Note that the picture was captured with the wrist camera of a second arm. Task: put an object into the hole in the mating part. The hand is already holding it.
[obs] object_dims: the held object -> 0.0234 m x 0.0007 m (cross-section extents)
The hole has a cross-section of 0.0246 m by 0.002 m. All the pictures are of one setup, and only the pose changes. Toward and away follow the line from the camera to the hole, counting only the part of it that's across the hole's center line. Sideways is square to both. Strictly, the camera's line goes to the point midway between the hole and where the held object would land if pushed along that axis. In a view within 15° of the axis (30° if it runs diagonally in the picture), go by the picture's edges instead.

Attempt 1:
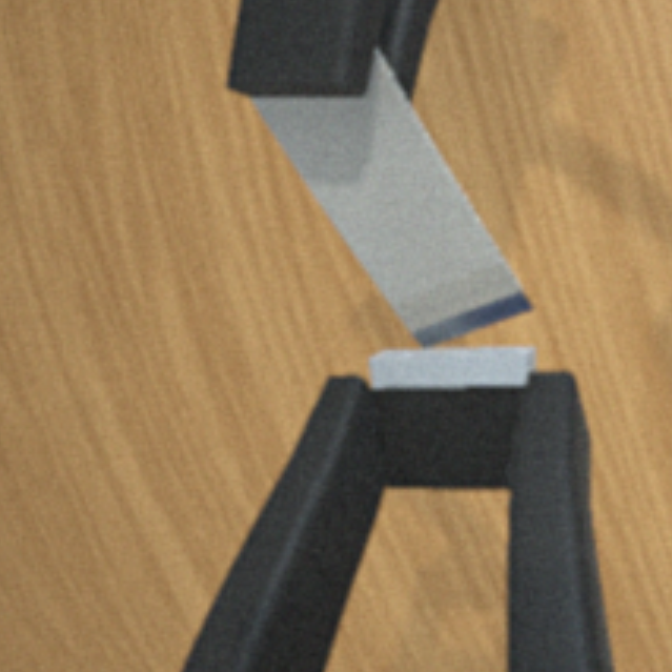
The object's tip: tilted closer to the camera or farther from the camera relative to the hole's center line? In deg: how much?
farther, 16°
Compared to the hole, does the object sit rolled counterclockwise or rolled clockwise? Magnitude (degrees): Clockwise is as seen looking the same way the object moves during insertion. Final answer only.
clockwise, 8°
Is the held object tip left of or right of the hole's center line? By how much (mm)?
right, 4.7 mm
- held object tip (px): [476, 329]
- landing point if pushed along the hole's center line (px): [478, 351]

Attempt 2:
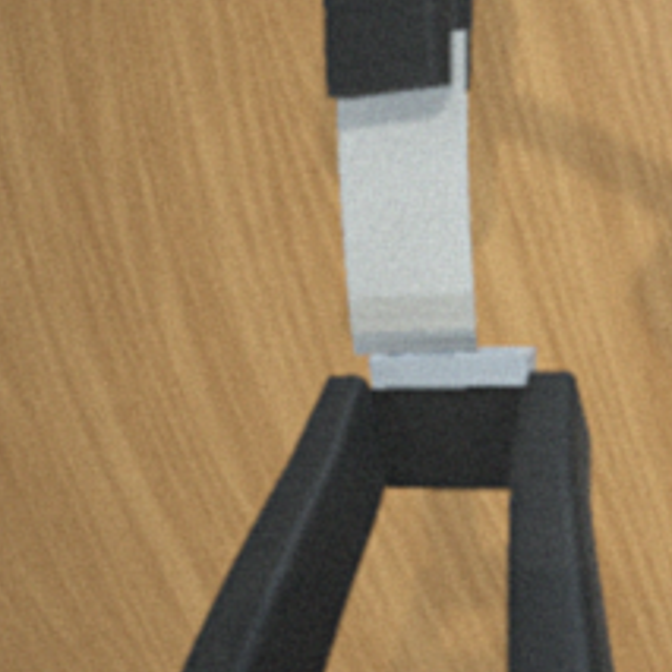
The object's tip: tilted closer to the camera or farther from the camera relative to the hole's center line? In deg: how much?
0°
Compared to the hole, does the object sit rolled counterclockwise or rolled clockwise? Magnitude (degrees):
0°
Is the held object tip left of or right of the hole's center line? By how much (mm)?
left, 6.2 mm
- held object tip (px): [414, 352]
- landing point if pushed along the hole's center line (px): [414, 353]

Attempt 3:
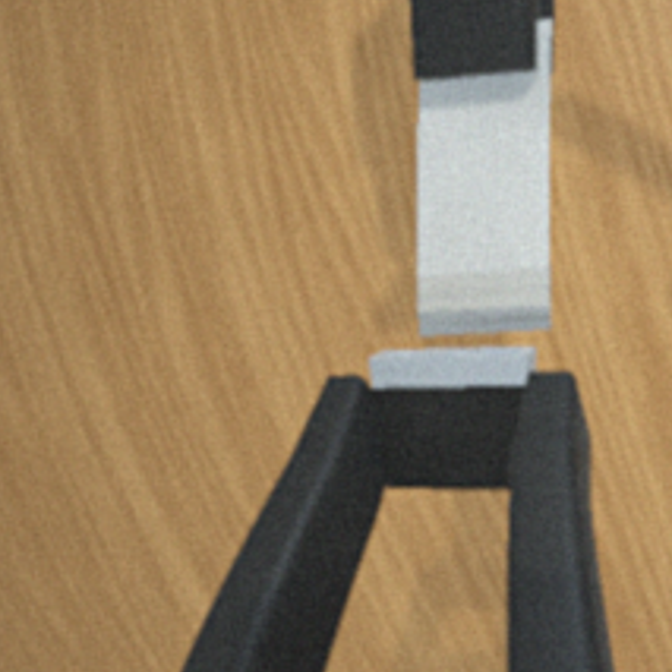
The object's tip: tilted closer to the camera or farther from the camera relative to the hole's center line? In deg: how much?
closer, 10°
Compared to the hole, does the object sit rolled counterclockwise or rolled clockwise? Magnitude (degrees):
clockwise, 1°
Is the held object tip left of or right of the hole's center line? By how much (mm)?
right, 5.9 mm
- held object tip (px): [483, 332]
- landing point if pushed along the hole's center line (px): [485, 351]

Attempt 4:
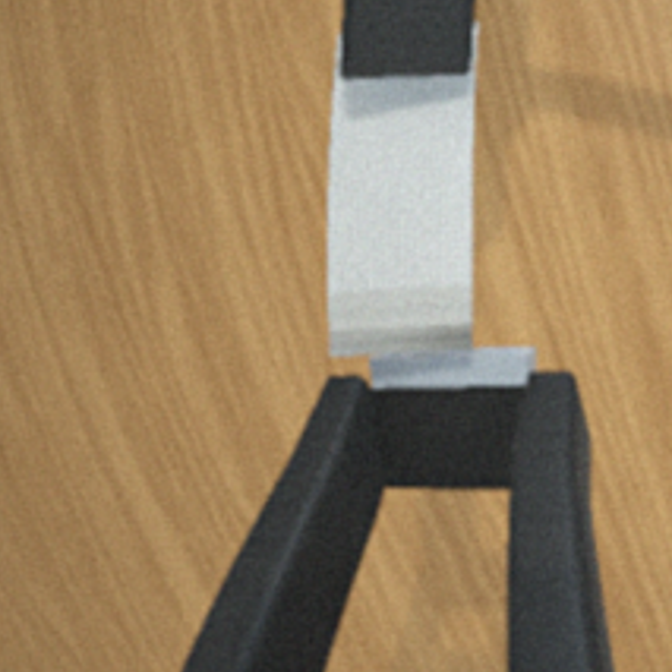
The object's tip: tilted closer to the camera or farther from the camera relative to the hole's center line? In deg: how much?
closer, 10°
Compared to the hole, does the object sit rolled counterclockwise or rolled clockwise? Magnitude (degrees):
counterclockwise, 13°
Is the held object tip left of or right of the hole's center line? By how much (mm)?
left, 8.3 mm
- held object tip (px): [400, 352]
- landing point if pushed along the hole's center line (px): [402, 369]

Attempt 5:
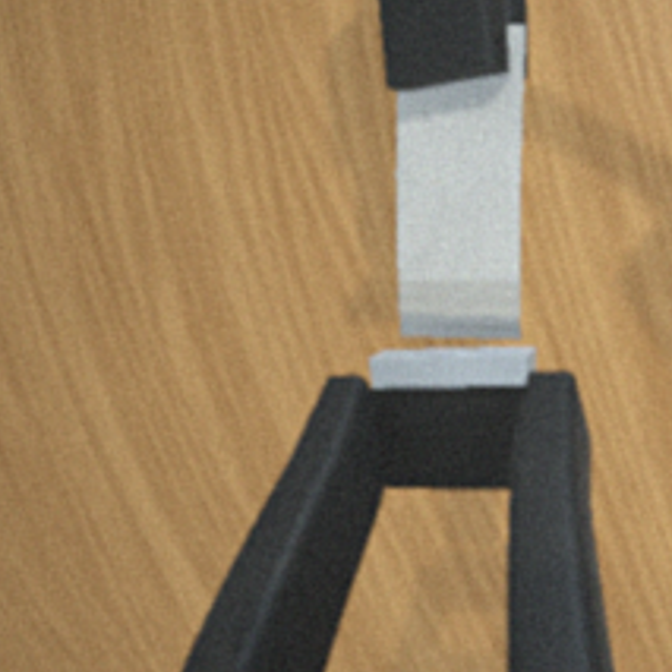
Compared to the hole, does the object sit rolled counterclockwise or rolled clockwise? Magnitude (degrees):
clockwise, 5°
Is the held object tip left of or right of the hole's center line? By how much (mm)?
right, 1.7 mm
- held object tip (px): [459, 337]
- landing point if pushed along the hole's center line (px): [460, 345]

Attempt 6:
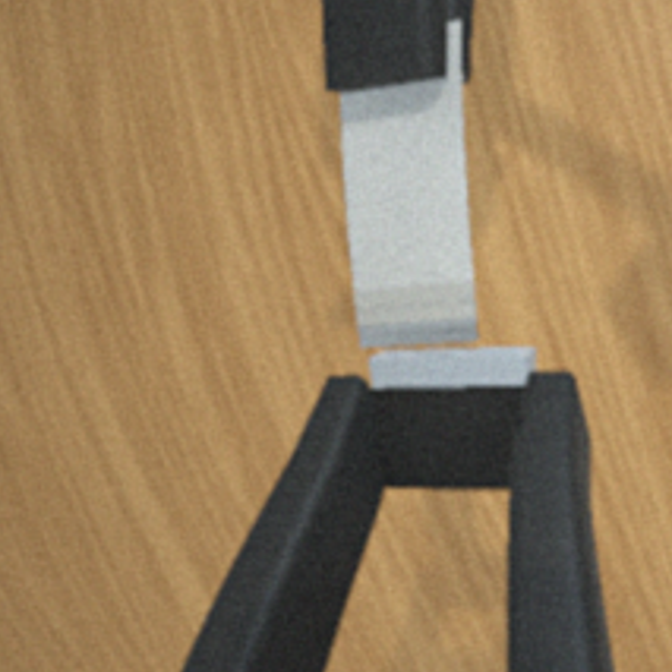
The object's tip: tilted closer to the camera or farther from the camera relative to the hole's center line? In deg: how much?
closer, 3°
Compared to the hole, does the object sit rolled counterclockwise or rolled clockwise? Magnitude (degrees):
clockwise, 6°
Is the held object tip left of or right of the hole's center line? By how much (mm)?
left, 5.5 mm
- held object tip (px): [417, 344]
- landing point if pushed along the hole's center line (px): [418, 353]

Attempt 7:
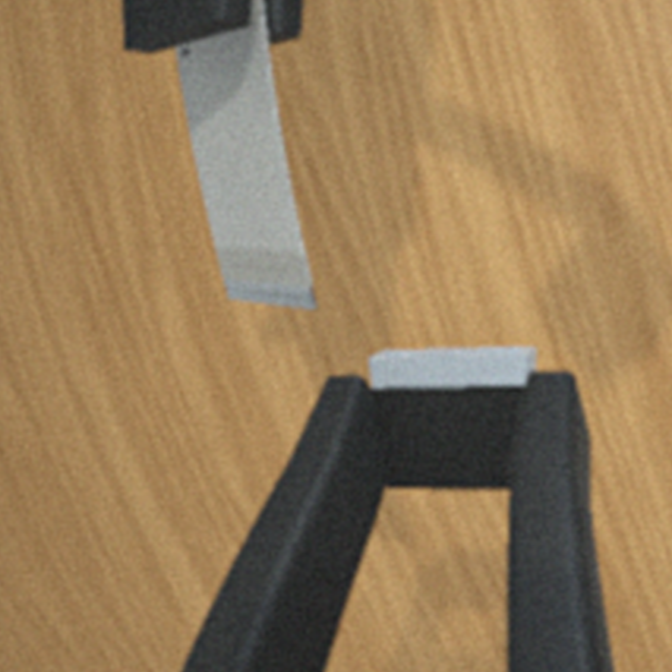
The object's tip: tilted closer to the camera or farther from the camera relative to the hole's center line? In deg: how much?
farther, 14°
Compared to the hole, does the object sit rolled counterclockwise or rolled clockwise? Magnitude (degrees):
clockwise, 17°
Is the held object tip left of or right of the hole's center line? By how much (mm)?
left, 30.1 mm
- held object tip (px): [270, 303]
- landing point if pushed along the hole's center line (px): [279, 370]

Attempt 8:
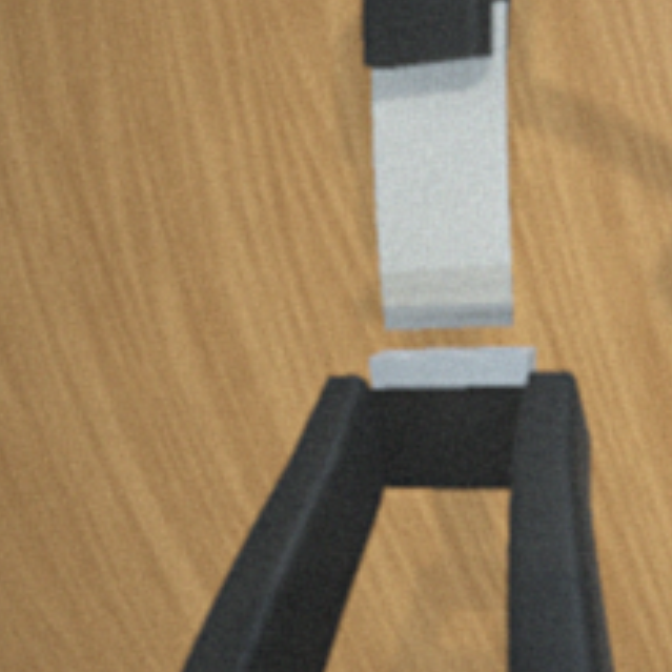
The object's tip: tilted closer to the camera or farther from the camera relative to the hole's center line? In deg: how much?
0°
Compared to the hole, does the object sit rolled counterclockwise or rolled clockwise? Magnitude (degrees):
0°
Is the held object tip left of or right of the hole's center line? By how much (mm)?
0.0 mm
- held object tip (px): [448, 327]
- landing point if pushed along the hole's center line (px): [450, 352]
